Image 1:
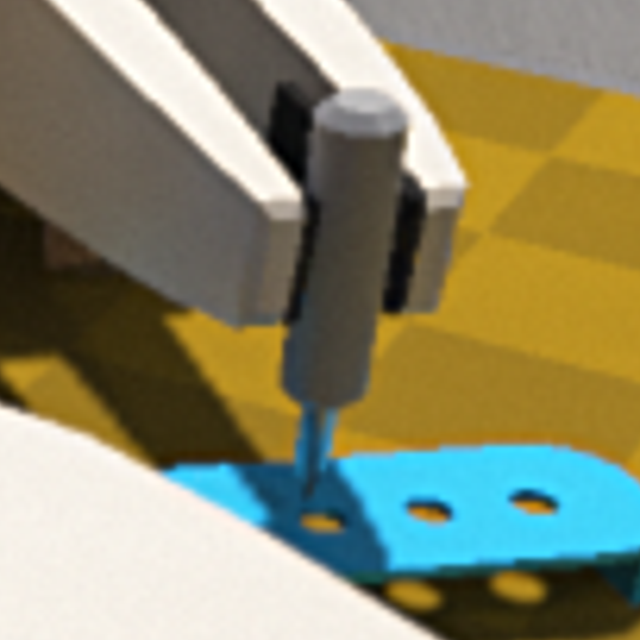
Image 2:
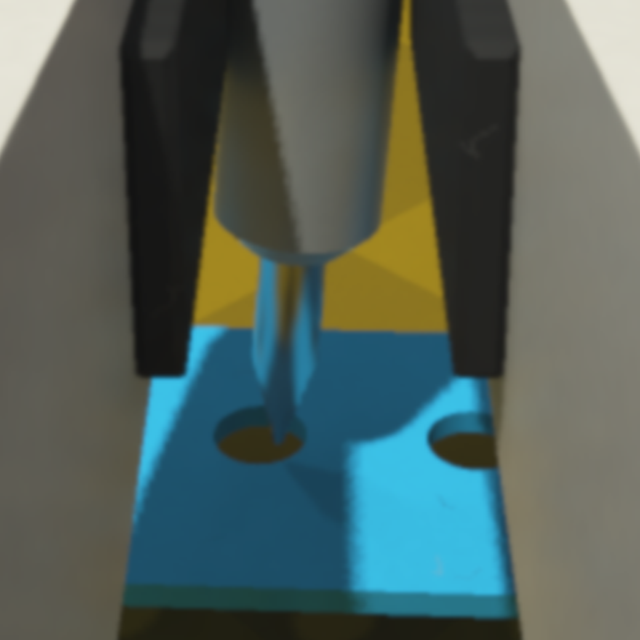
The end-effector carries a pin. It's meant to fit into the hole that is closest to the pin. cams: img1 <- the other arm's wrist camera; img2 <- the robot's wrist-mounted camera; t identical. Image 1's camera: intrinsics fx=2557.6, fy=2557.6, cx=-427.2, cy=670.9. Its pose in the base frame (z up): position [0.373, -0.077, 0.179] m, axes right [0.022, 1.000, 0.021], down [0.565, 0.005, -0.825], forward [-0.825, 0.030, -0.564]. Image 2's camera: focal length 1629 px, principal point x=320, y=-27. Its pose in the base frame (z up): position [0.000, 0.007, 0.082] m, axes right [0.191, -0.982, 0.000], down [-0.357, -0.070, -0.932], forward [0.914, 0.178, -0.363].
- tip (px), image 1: x=305, y=500
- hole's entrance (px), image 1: x=321, y=518
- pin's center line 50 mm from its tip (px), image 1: x=358, y=145
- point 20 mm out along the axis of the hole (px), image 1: x=351, y=380
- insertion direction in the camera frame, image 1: [-0.02, 0.83, 0.56]
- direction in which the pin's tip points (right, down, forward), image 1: [0.05, 0.79, 0.61]
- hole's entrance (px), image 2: x=260, y=434
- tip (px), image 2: x=278, y=441
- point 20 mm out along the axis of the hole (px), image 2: x=256, y=180
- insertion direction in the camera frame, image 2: [0.00, 0.93, 0.36]
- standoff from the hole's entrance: 1 mm
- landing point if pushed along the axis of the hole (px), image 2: x=278, y=457
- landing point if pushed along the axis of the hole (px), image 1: x=303, y=509
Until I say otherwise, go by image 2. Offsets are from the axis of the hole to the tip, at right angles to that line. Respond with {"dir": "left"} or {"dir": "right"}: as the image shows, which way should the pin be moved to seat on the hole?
{"dir": "left"}
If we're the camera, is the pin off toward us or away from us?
toward us
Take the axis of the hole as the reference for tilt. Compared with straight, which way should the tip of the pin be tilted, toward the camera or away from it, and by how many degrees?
Away from the camera, 2°
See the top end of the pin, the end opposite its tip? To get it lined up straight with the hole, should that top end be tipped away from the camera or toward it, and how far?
Toward the camera, 2 degrees.
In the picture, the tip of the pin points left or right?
left
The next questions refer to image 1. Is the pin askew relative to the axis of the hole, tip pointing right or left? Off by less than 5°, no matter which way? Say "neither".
neither
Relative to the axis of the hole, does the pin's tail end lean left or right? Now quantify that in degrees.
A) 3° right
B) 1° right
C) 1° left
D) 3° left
D
